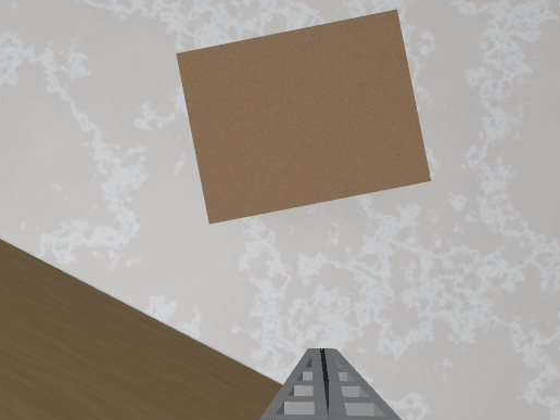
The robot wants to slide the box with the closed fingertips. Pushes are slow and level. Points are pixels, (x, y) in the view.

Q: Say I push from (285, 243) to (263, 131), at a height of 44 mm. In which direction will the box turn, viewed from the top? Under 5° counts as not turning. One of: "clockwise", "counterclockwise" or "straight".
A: clockwise

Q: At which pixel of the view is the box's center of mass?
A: (302, 129)

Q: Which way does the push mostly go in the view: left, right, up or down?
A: up
